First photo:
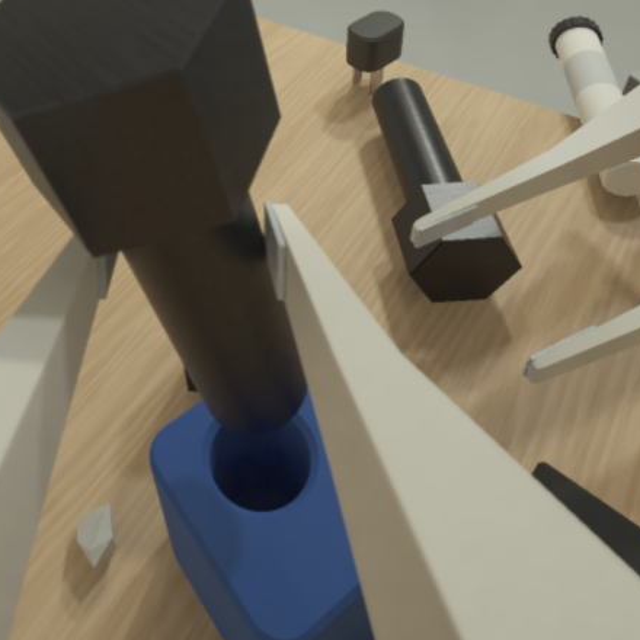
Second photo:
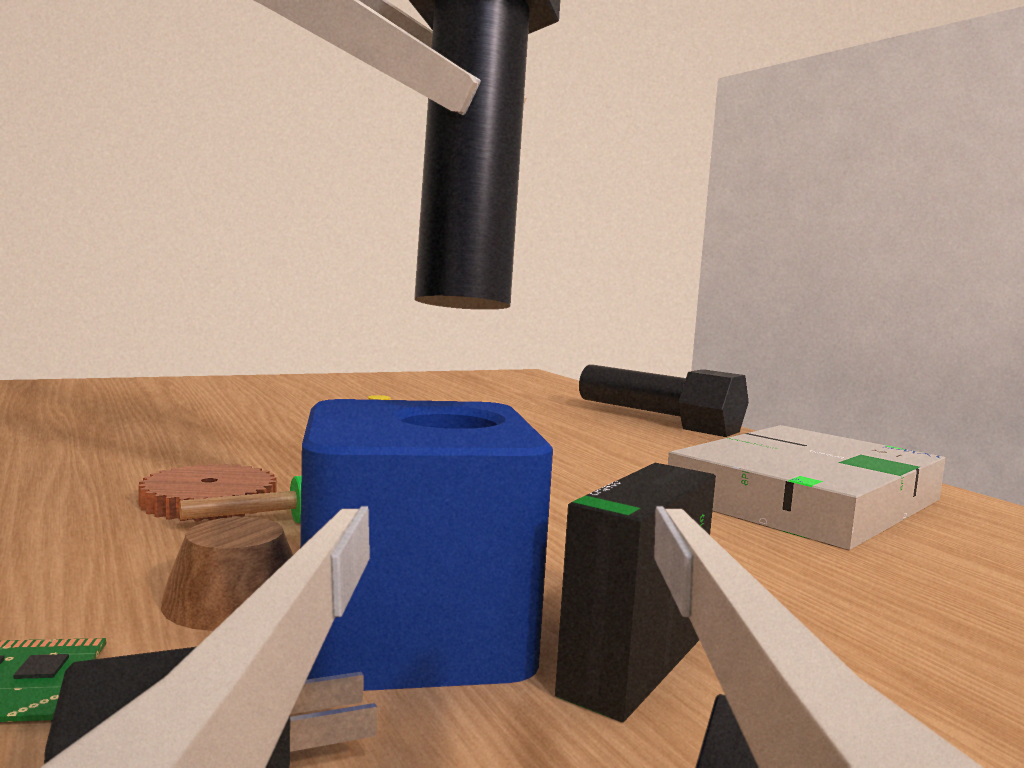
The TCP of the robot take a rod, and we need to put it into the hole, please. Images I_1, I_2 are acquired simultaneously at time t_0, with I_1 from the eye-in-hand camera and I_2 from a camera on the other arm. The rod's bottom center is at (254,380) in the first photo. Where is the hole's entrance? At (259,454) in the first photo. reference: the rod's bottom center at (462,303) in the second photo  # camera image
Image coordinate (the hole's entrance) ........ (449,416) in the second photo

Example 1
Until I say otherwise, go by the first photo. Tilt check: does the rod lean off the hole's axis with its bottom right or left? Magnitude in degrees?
10° right
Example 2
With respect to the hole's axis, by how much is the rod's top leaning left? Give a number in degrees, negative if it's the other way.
10
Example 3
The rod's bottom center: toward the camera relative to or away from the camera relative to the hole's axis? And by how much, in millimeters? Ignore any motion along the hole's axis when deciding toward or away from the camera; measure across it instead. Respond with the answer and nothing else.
2.4 mm away
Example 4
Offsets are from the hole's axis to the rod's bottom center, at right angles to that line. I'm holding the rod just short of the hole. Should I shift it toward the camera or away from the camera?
I should shift it toward the camera.
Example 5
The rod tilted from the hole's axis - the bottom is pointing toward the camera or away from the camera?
away
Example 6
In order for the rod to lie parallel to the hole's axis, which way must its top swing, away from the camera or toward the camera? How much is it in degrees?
4° away
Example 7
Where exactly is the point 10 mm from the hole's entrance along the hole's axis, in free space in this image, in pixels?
(258,434)
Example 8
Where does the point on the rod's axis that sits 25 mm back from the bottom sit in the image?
(230,325)
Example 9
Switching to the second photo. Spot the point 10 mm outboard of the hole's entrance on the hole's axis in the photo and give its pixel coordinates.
(451,380)
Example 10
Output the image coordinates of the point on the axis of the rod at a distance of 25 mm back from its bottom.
(468,210)
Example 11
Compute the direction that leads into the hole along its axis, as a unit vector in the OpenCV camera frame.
[-0.06, 0.99, 0.15]
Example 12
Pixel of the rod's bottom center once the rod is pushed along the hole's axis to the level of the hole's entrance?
(457,417)
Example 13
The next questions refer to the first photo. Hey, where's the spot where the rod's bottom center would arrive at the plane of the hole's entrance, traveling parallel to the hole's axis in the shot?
(259,444)
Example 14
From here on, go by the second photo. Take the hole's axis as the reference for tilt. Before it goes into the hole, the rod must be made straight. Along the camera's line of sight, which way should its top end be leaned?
Toward the camera
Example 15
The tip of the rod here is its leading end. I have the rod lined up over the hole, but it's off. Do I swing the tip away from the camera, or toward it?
Away from the camera.
